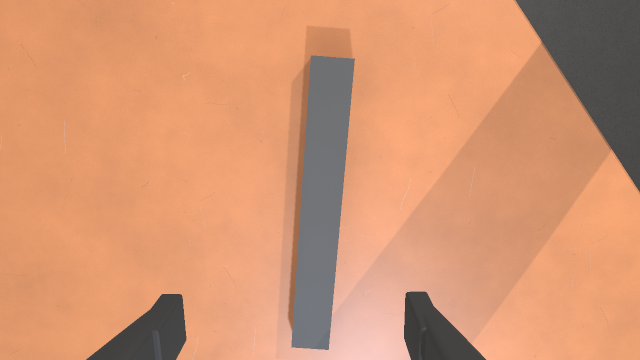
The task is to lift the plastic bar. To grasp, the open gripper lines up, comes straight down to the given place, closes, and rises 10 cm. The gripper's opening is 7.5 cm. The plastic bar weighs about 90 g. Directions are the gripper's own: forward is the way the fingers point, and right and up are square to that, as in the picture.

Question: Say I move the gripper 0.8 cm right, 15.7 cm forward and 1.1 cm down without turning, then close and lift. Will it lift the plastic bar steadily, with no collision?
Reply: Yes
